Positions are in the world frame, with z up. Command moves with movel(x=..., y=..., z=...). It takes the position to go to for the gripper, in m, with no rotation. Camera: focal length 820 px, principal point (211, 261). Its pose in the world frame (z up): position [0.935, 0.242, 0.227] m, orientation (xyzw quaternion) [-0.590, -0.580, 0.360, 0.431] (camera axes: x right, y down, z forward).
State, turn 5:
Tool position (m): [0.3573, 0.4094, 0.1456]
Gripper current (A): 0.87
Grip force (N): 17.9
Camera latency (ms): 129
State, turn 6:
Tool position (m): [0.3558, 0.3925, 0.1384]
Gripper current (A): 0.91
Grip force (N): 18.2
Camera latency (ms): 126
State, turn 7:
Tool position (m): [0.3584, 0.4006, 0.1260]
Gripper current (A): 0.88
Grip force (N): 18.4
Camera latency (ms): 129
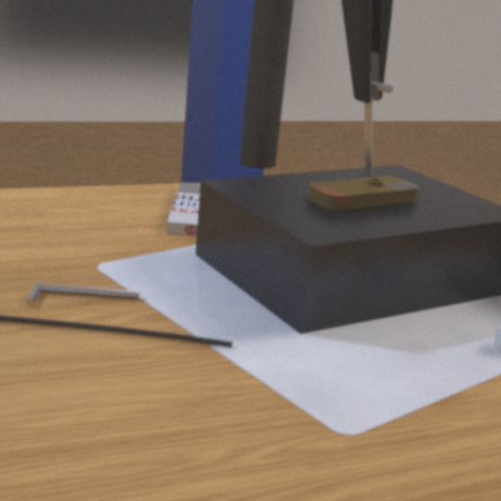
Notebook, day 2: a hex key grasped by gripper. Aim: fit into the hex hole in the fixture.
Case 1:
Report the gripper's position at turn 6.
[0.3558, 0.3925, 0.1384]
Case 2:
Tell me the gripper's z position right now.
0.1260 m
